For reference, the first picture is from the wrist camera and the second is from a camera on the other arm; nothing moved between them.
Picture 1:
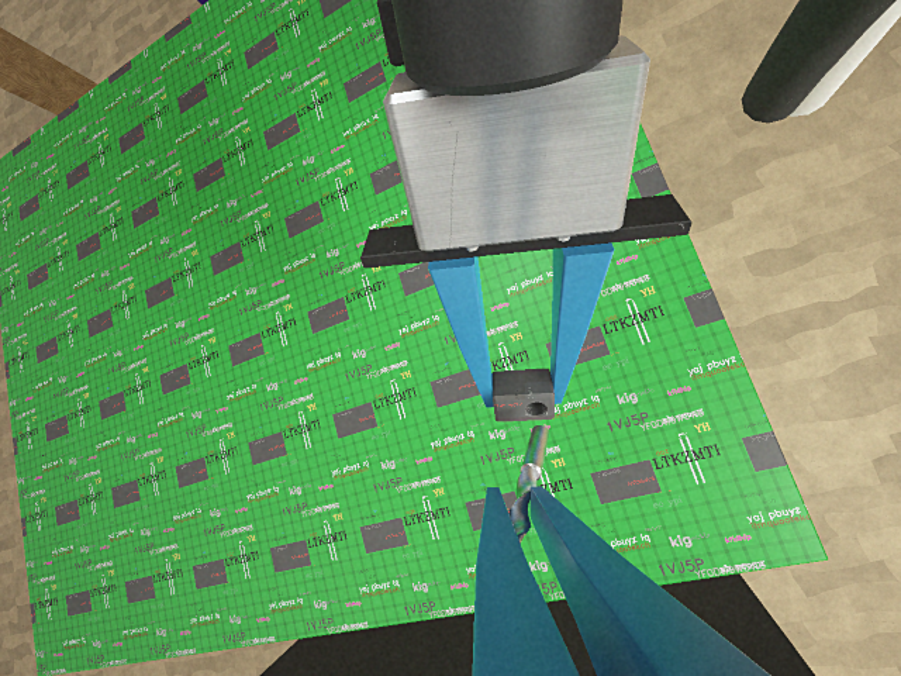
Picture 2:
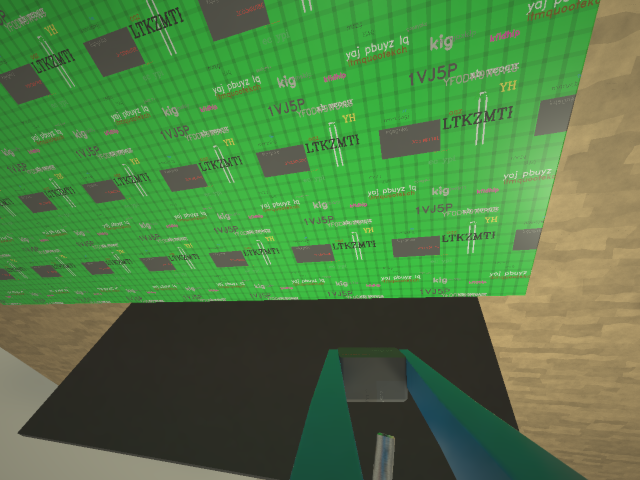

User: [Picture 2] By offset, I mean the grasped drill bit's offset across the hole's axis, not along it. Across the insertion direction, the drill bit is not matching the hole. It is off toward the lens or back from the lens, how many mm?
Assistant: Toward the lens, 3 mm.

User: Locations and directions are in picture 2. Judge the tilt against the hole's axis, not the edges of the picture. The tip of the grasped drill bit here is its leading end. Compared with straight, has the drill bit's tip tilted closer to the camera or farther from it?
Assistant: Farther from the camera.

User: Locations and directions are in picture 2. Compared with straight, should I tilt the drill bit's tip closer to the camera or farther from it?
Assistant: Closer to the camera.

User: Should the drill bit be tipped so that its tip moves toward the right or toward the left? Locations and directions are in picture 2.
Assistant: Its tip should move toward the left.

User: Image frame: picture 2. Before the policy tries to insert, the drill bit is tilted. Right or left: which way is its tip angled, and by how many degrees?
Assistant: Right, 8 degrees

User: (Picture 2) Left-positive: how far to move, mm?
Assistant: 1 mm

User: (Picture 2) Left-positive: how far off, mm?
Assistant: -1 mm

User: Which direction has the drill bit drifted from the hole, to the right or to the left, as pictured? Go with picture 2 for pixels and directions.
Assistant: It has drifted to the right.
